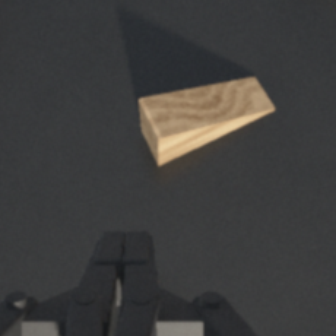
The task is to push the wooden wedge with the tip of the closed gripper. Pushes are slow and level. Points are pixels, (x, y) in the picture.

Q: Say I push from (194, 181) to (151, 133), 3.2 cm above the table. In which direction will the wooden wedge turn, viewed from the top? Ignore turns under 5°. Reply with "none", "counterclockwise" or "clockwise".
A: clockwise
